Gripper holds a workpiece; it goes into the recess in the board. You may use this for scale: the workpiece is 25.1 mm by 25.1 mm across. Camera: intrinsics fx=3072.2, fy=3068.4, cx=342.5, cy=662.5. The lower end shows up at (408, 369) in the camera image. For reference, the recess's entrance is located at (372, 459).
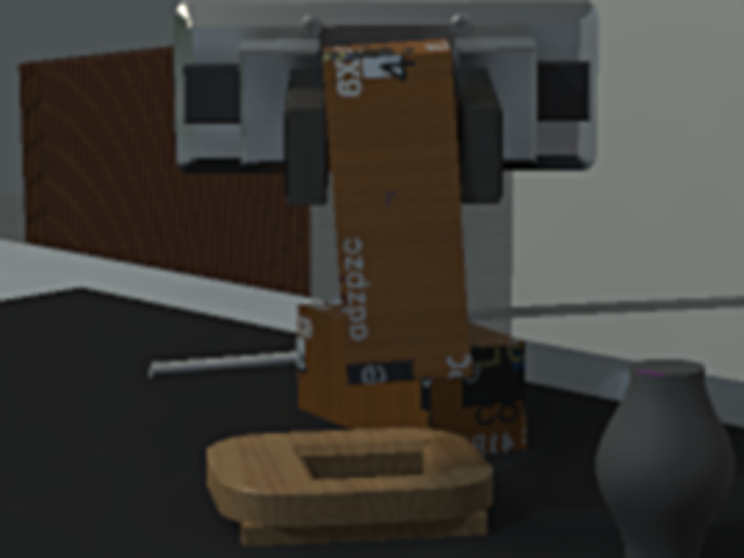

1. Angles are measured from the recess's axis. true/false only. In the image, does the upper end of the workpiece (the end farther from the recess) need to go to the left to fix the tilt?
false

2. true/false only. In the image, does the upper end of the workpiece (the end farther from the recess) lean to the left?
true
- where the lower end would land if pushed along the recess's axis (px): (408, 471)
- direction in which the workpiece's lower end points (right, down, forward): [0.08, 0.96, 0.28]
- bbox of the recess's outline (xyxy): [301, 442, 445, 477]
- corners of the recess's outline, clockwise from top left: (301, 447), (423, 442), (445, 471), (319, 477)

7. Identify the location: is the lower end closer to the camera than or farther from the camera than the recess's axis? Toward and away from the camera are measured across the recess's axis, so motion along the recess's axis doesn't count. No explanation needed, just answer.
closer

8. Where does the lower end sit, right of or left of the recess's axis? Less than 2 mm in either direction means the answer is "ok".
right

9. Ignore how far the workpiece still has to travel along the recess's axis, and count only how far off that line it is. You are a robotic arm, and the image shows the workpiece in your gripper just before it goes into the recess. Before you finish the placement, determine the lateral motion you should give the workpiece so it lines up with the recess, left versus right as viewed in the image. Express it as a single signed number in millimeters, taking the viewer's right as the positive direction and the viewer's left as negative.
-8 mm

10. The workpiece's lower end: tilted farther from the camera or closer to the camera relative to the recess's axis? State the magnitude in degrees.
1 deg closer

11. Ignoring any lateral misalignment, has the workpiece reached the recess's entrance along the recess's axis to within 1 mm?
no
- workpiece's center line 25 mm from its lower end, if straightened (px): (408, 247)

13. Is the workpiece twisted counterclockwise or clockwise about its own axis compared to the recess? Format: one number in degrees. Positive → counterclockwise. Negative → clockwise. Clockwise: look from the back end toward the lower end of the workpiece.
-9

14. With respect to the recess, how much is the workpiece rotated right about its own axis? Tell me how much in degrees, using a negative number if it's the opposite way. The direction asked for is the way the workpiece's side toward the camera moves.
-9
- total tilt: 4 deg
